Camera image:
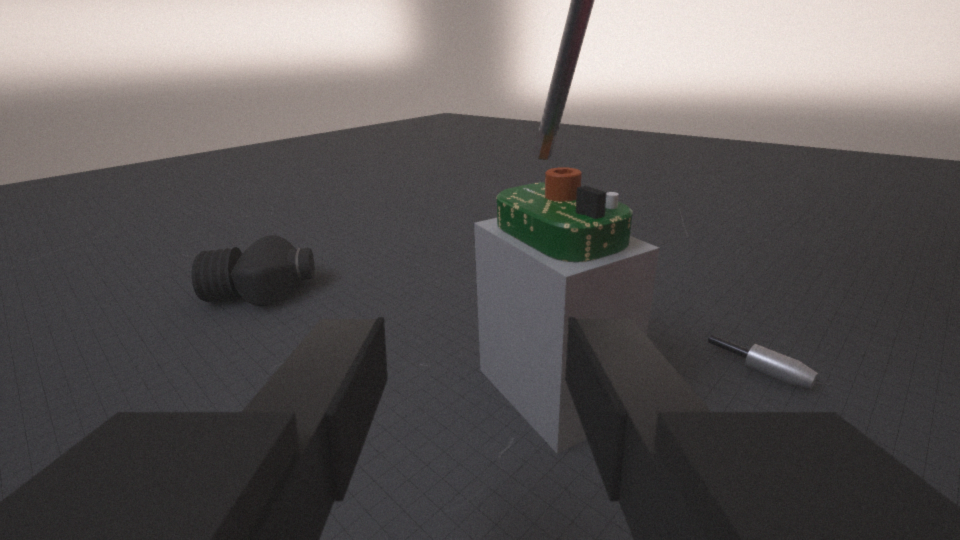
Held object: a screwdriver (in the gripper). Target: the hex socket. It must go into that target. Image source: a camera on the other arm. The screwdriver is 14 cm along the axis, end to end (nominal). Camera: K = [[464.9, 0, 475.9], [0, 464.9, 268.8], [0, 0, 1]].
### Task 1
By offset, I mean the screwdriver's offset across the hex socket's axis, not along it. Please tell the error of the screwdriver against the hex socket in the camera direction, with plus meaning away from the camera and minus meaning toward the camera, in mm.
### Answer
+9.6 mm

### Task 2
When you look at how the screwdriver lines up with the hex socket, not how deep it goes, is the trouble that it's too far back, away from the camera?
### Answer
Yes

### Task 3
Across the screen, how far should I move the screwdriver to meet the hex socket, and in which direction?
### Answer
7.7 mm to the right

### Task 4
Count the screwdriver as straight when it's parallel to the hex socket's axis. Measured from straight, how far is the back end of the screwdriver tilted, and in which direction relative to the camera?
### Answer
18°, toward the camera

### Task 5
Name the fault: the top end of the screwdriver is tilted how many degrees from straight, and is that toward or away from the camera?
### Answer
18 degrees toward the camera

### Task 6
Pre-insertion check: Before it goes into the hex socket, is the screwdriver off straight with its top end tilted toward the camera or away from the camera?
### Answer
Its top end is tilted 18° toward the camera.

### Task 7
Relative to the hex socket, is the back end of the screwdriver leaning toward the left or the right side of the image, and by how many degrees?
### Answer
Toward the right side, 12 degrees
